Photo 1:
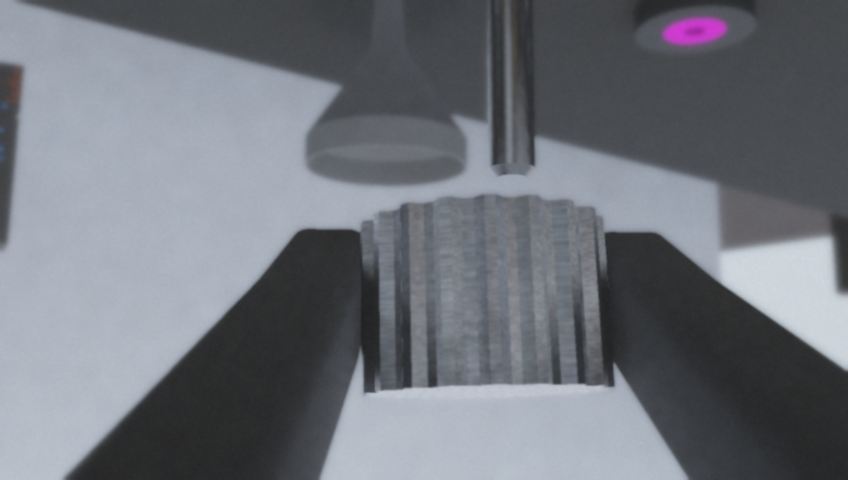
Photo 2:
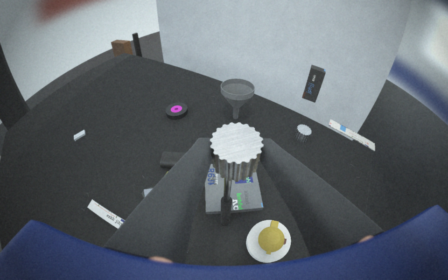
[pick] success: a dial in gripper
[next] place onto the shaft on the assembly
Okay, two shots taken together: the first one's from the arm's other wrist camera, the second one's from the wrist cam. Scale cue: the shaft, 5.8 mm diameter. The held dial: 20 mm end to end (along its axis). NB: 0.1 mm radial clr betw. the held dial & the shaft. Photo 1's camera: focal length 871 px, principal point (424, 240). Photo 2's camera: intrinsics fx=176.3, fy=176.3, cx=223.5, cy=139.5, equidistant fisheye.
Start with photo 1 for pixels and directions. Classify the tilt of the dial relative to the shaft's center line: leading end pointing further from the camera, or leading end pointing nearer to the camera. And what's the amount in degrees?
2.8° further
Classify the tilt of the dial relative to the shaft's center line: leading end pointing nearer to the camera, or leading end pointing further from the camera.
Further
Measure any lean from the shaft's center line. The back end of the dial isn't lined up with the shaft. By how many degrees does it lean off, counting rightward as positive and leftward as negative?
+2.0°
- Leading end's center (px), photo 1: (480, 226)
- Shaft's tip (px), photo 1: (511, 178)
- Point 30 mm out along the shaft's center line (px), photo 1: (514, 431)
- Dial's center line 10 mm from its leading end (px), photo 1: (483, 309)
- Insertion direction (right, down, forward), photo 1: [0.01, -0.98, 0.17]
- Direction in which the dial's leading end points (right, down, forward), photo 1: [-0.02, -0.97, 0.22]
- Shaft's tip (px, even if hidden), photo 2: (228, 166)
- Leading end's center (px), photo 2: (235, 161)
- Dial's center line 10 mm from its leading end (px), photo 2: (236, 151)
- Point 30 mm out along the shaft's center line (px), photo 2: (231, 133)
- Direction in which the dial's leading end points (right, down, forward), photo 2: [0.01, 0.65, 0.76]
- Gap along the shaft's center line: 6 mm
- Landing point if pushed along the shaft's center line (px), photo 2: (234, 166)
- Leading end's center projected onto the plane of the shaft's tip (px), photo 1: (480, 177)
